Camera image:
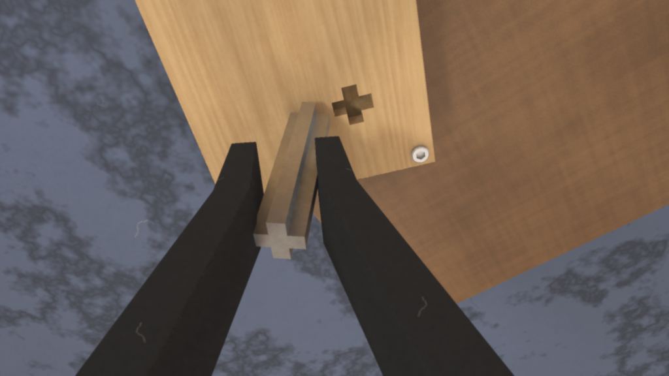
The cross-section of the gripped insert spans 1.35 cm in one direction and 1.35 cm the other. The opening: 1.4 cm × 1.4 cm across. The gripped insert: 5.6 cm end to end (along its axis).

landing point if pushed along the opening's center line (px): [310, 117]
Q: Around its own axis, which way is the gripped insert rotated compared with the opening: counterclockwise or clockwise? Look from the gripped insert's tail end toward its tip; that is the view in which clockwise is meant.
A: clockwise
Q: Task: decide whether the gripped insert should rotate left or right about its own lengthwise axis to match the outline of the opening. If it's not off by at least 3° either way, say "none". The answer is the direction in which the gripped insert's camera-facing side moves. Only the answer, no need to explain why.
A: left
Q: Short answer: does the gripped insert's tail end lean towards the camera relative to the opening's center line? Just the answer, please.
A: no
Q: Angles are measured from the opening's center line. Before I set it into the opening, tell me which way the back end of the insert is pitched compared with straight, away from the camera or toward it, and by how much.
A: Away from the camera by 10°
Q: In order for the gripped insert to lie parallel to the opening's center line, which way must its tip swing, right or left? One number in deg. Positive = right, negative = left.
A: -11
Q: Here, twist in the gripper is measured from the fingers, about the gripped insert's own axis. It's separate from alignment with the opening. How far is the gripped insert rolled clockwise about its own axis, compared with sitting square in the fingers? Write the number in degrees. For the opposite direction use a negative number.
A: -1
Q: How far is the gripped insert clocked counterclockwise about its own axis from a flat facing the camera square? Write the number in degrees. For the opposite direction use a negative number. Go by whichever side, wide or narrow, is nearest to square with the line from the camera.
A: 16
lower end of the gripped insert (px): [310, 119]
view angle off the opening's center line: 22°
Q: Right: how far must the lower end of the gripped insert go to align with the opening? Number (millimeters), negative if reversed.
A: 15.3
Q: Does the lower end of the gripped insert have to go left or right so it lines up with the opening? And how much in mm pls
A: right, 15.3 mm
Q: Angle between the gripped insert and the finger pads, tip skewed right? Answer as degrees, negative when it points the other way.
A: 11
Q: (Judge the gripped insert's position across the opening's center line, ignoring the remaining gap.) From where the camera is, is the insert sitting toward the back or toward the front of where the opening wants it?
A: back
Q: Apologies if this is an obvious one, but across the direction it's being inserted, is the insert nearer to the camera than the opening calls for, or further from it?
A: further
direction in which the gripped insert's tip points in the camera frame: [0.10, -0.67, 0.73]
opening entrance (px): [352, 105]
